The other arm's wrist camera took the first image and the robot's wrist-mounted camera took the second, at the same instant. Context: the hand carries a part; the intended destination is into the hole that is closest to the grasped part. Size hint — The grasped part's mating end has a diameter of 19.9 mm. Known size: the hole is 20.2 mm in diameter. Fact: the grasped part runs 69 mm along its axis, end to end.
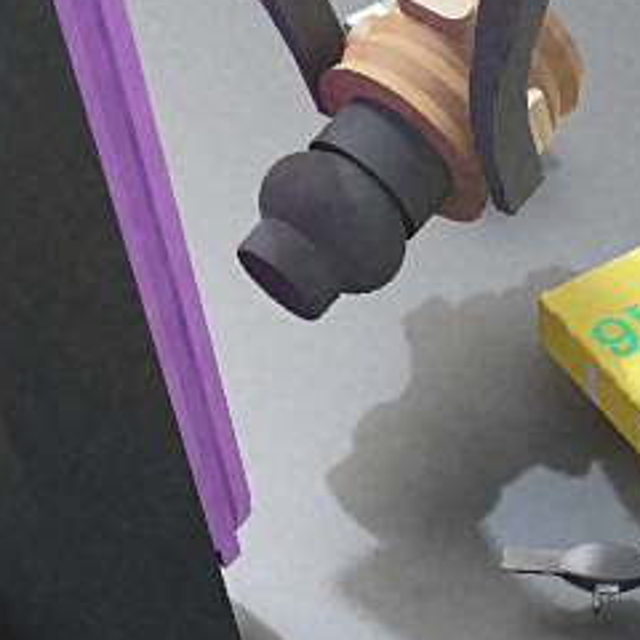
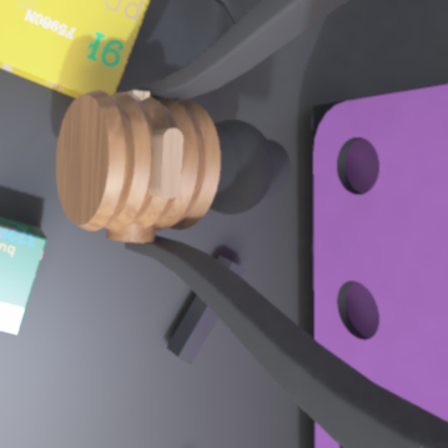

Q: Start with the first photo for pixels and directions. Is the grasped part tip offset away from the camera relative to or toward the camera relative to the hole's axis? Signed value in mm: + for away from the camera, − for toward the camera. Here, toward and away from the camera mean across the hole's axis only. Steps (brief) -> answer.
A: The first photo: leading end at (276, 285), hole at (147, 416)
The second photo: leading end at (267, 169), hole at (356, 166)
Let g be the gap along the axis, d the offset away from the first photo's camera, and s the offset downward in the first photo
s ≈ -1.6 mm
In the first photo it looks 33.2 mm out along the axis: 0.93 g - 0.37 d = 33.2
In the second photo it looks 25.4 mm out along the axis: 0.78 g + 0.51 d + 0.36 s = 25.4
Solving: g = 34.8 mm, d = -2.3 mm
Answer: -2.3
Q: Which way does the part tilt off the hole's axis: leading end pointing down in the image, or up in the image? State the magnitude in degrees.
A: 5° down
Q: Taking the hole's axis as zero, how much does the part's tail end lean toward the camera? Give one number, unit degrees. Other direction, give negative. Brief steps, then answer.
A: Leading end at (276, 285)
50 mm back along its center line: (447, 95)
If it were straight, that would be at (441, 133)
The difference has a component of 36.2 px toward the camera
At about 3.08 px/mm, that's 36.2 / 3.08 = 11.8 mm
Its tail end leans asin(11.8 / 50) = 14° that way, so its leading end points away from the camera
Answer: 14
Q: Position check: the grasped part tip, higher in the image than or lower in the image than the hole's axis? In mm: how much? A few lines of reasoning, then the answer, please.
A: Leading end at (276, 285), hole at (147, 416)
Gap along the axis ≈ 34.8 mm
Pushed straight in, it lands at (144, 406)
Its miss has a component of 9.4 px up in the image
Scale that way ≈ 5.81 px/mm
Offset = 9.4 / 5.81 = 1.6 mm
Answer: 1.6 mm higher
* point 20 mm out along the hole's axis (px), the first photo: (224, 345)
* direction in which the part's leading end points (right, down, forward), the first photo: [-0.63, 0.74, -0.24]
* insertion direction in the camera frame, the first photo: [-0.62, 0.63, -0.47]
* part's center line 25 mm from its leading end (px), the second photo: (206, 166)
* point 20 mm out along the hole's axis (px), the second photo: (303, 167)
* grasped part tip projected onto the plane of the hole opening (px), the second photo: (362, 165)
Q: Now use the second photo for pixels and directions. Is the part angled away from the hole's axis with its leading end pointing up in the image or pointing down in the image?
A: down
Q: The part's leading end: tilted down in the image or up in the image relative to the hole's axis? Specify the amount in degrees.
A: 4° down
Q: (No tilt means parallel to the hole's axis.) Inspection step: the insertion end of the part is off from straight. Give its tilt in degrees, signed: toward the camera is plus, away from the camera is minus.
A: -14°
